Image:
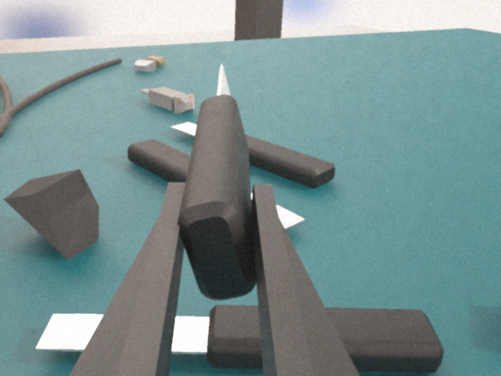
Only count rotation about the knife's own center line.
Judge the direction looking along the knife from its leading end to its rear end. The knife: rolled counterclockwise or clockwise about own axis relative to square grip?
clockwise

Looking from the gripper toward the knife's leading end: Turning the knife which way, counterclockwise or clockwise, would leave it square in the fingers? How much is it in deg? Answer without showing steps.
16° clockwise
